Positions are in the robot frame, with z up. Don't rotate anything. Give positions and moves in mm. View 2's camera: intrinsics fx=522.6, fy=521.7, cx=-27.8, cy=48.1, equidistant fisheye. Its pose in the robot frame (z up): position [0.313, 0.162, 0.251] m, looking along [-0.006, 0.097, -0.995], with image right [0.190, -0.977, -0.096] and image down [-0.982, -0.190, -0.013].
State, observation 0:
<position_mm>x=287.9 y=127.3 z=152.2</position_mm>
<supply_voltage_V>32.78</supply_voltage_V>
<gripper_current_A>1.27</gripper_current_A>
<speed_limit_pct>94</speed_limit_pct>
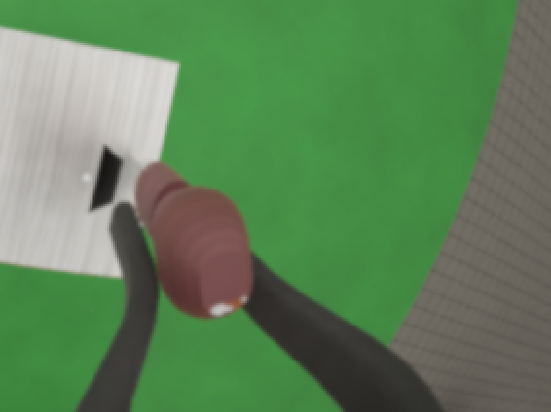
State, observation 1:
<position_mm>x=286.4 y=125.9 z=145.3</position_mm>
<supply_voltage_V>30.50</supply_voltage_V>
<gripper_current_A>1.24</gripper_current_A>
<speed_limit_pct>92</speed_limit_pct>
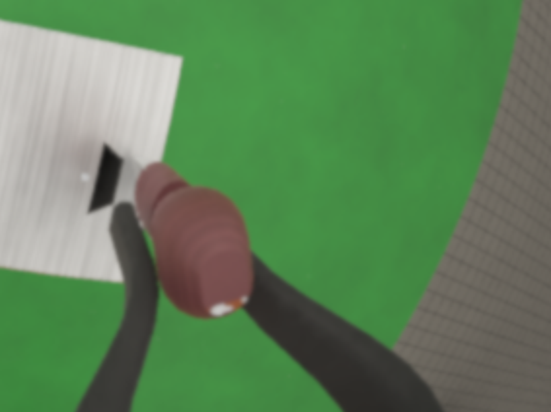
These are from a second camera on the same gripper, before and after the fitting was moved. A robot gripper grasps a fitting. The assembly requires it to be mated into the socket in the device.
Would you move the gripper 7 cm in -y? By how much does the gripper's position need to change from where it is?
x=0.0 y=-70.0 z=0.0
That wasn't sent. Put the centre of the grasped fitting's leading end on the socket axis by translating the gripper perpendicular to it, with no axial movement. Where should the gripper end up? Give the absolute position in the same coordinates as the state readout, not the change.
x=285.2 y=136.5 z=146.3
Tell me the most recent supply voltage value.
30.50 V
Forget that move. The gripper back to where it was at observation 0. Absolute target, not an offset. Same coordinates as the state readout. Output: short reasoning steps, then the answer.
Now at x=286.4 y=125.9 z=145.3
Move by x=1.5 y=1.4 z=6.9
x: 286.4 + 1.5 = 287.9
y: 125.9 + 1.4 = 127.3
z: 145.3 + 6.9 = 152.2
Answer: x=287.9 y=127.3 z=152.2
